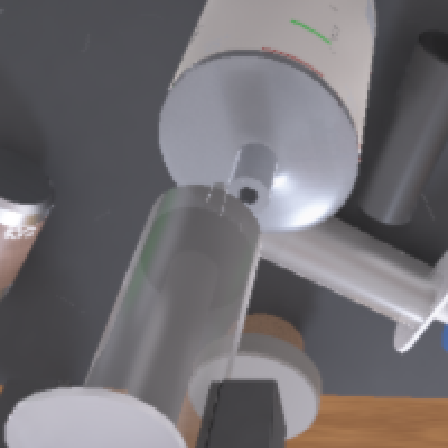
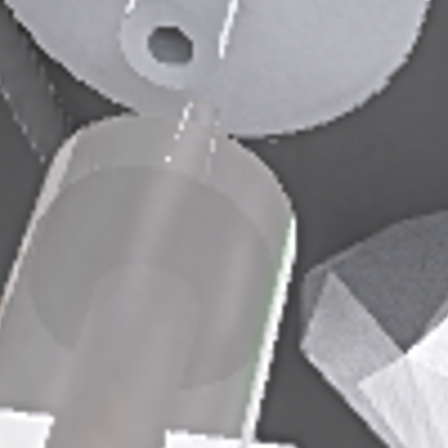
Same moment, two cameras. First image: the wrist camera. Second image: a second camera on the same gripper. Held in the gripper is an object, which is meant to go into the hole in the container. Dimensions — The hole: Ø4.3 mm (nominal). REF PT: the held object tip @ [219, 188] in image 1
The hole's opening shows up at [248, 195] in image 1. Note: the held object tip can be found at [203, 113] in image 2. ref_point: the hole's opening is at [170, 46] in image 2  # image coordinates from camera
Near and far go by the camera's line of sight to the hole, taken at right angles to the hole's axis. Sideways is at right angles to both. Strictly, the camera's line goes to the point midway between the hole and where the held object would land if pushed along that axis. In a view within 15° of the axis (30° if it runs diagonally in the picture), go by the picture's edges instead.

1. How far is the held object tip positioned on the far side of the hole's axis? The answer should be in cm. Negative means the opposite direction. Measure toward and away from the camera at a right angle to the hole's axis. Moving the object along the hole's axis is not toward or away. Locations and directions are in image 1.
-0.12

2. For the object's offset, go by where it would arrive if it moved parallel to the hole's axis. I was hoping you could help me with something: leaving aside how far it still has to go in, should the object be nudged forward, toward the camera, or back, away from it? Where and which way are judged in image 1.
back

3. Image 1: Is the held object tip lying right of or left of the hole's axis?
Left

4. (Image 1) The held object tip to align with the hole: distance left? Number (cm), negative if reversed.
-0.60

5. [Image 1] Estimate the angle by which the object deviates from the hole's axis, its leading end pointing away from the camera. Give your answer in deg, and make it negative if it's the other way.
0

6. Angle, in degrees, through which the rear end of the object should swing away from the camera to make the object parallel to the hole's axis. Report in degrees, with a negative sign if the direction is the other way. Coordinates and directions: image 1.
0

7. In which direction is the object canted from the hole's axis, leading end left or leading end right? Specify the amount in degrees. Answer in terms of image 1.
0°
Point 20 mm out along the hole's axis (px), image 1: [233, 252]
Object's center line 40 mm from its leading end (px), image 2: [117, 404]
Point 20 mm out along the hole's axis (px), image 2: [127, 178]
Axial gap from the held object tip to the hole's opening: 0.26 cm
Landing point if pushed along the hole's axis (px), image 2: [208, 97]
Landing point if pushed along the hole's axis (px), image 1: [221, 181]

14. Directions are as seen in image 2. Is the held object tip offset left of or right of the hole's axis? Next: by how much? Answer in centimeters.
Right, 0.46 cm
